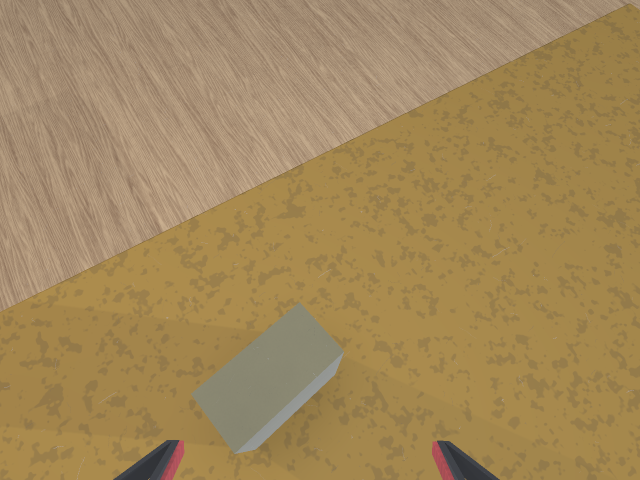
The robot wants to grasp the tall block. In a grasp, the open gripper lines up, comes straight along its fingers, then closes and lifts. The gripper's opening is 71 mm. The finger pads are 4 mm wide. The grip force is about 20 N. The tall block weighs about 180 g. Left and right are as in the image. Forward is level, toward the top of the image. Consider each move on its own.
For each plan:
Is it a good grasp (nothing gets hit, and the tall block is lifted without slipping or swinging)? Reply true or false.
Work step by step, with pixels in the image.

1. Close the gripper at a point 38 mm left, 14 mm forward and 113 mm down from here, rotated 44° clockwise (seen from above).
Open fingertips: [197, 366] and [283, 466]
Their height above the table: 53 mm
Way in: clear.
The fingers overlap it by 20 mm from their tips.
Width at the pads: 34 mm
Once gripped, the pads press on it head-on.
Weight: about 180 g
Center of mass: [275, 382]
The pads can hold that.
Answer: true

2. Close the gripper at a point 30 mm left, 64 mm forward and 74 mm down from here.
Open fingertips: [181, 304] and [320, 305]
Their height above the table: 91 mm
Way in: clear.
Between the pads: nothing. They close 8 mm short of it.
Answer: false
